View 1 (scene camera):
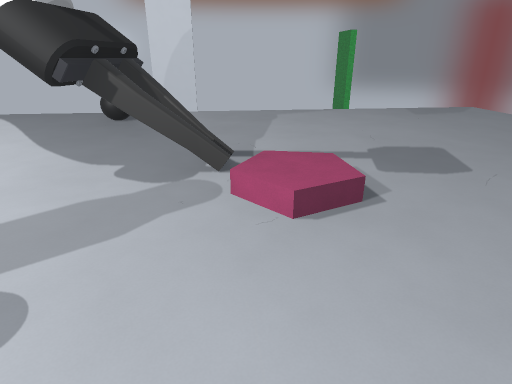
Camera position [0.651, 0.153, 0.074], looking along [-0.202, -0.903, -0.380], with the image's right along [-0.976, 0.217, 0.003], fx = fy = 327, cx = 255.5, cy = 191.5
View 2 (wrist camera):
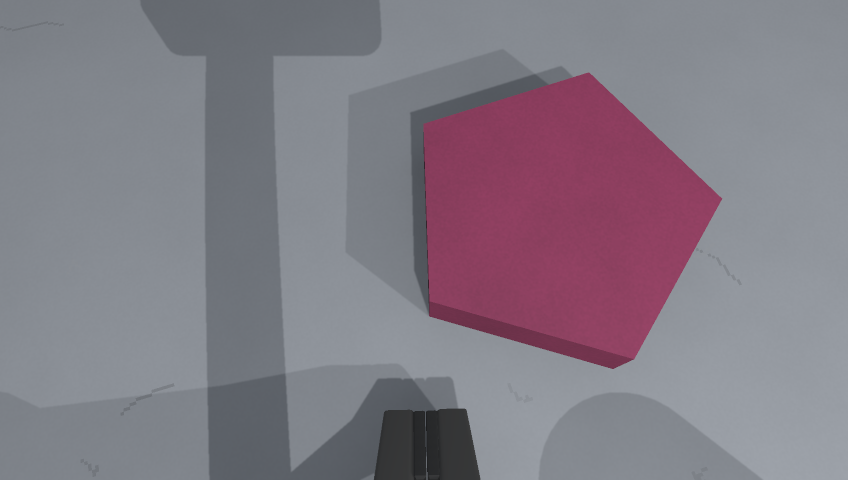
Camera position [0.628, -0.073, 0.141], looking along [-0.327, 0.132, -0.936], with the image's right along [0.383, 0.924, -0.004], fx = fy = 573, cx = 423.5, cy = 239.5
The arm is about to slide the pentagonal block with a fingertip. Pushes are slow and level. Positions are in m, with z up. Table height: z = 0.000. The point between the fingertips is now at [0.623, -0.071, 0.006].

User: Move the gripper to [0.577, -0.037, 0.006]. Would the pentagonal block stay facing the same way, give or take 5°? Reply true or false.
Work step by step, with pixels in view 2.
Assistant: The push goes from [425, 429] to [480, 202].
In view 2, it goes mostly up.
The center of mass is at [552, 215].
The push's line passes left of the center of mass.
Pushing up, left of the center of mass, turns it clockwise.
Answer: false
